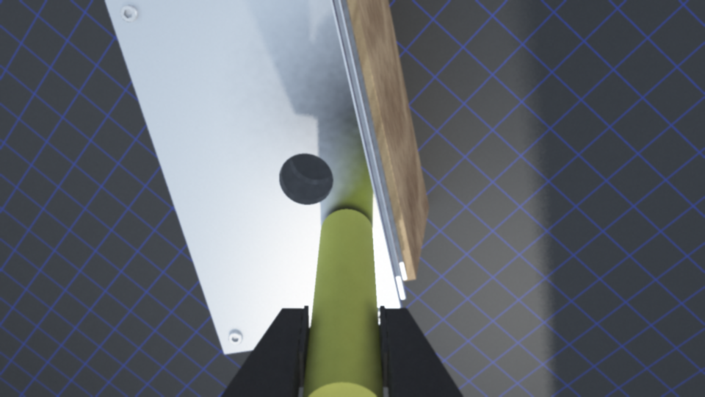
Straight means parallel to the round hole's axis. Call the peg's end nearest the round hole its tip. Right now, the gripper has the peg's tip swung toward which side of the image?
Left

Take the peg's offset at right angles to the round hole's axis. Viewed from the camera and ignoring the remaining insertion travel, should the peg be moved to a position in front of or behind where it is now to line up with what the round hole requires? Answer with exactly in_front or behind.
in_front

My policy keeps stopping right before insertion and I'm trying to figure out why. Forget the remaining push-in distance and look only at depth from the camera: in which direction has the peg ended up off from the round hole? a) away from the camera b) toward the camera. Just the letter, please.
a

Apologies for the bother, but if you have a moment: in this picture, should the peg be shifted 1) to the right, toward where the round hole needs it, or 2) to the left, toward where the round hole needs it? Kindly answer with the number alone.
2
